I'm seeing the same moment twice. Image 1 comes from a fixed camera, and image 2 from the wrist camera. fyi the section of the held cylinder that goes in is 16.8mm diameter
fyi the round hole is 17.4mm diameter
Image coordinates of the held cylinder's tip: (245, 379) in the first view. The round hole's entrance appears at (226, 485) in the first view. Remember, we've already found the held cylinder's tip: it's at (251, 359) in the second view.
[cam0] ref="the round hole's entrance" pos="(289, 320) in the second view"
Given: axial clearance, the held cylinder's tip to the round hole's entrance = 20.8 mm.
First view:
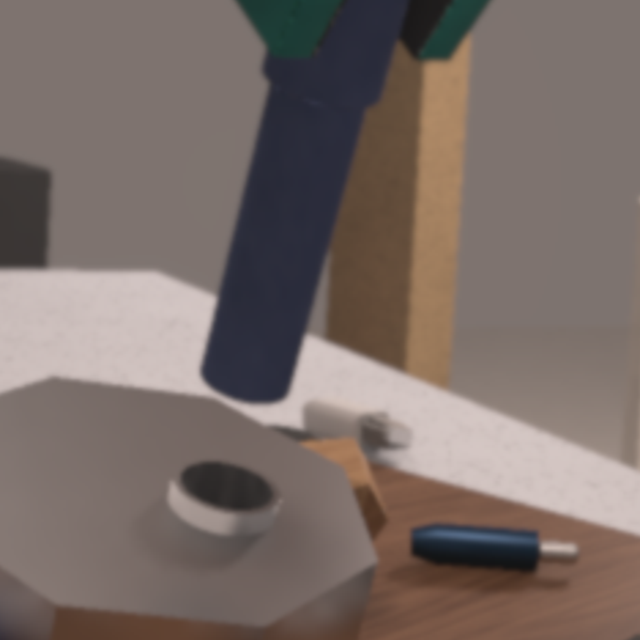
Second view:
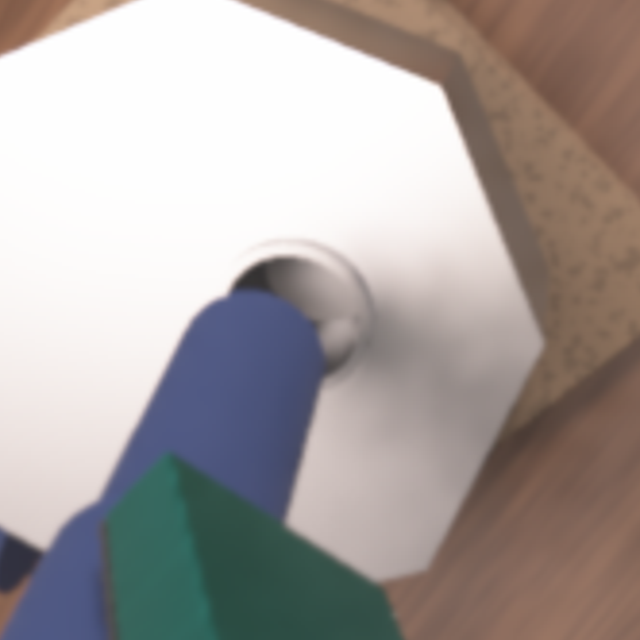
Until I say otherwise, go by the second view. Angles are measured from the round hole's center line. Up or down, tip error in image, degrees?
Up 4°
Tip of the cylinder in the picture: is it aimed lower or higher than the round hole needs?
higher
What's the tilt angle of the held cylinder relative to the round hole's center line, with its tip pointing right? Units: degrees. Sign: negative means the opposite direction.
-3
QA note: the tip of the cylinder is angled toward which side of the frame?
Left
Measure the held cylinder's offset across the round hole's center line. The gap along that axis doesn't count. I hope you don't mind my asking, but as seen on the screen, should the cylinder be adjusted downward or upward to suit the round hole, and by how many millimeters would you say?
Downward, 1 mm
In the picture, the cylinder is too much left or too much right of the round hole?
Too much left
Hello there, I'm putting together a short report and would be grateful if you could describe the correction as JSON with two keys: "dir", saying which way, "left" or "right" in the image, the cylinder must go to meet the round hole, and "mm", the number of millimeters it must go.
{"dir": "right", "mm": 1}
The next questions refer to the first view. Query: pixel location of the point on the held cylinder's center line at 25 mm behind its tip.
(276, 255)
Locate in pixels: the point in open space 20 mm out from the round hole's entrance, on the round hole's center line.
(248, 386)
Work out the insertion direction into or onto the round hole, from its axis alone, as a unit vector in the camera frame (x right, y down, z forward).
[-0.20, 0.93, 0.30]
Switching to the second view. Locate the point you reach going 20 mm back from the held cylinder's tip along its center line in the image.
(225, 427)
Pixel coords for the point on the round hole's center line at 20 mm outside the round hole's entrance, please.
(261, 364)
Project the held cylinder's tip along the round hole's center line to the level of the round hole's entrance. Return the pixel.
(281, 313)
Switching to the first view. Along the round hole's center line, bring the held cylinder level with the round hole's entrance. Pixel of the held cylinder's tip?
(222, 481)
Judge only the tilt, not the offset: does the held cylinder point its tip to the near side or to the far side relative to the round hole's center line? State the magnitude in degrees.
5 deg to the far side
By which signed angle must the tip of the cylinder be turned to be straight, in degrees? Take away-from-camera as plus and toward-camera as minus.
-5°
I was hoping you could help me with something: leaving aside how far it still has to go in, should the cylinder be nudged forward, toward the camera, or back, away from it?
forward
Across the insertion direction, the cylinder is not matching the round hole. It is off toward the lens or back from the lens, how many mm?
Back from the lens, 1 mm.
